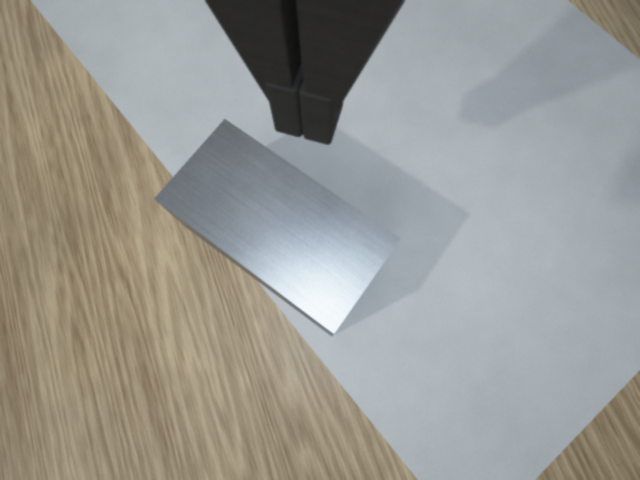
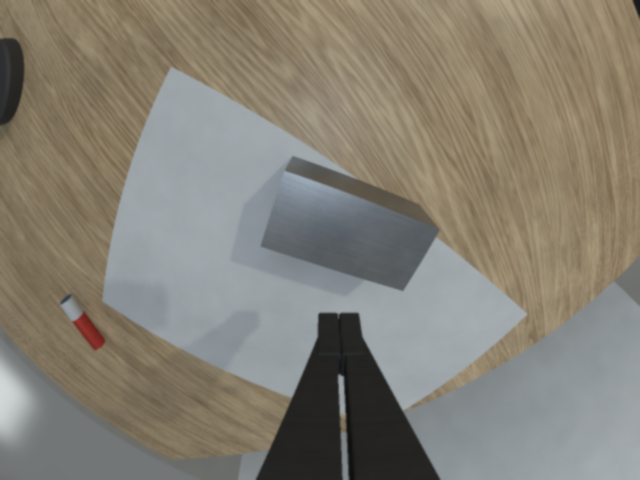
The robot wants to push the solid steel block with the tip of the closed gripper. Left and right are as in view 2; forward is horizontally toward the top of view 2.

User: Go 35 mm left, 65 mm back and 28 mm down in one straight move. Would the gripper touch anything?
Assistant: No
